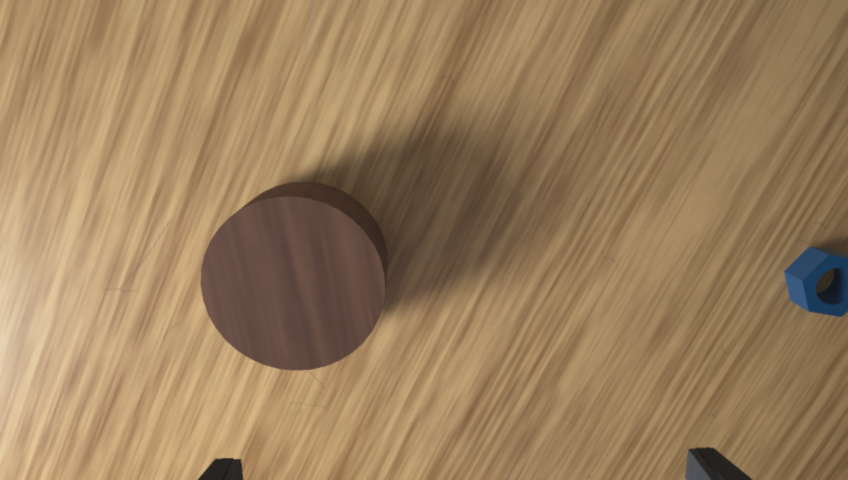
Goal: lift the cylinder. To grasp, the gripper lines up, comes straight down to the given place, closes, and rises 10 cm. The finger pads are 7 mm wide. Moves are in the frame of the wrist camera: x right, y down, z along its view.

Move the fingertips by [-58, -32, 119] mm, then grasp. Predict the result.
It's held firmly, and lifts cleanly.

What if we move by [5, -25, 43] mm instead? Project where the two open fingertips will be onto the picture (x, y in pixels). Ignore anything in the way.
[307, 323] and [638, 317]

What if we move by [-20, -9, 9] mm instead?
[164, 416] and [578, 407]

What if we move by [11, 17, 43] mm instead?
[330, 475] and [661, 467]

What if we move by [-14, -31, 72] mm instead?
[264, 292] and [549, 287]

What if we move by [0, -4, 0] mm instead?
[243, 451] and [685, 441]

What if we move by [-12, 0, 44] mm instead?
[247, 413] and [577, 406]
